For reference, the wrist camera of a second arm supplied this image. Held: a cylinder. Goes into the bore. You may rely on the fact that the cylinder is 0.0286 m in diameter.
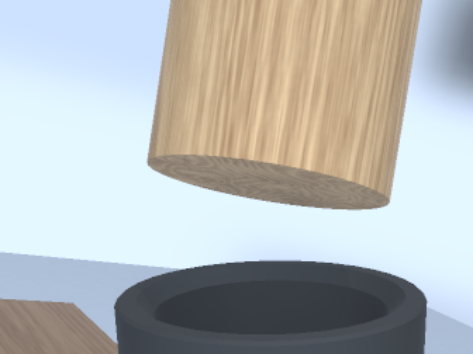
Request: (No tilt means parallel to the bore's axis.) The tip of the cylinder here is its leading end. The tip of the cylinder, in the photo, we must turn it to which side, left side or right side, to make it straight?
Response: right

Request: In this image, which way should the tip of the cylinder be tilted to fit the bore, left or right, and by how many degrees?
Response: Right, 10 degrees

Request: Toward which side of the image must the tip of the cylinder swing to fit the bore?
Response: Right

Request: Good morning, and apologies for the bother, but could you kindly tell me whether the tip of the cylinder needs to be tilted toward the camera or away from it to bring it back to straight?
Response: Away

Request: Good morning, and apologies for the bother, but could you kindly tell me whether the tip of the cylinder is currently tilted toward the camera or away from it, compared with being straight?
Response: Toward

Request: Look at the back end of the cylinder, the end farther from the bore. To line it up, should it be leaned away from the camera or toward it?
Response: Toward it
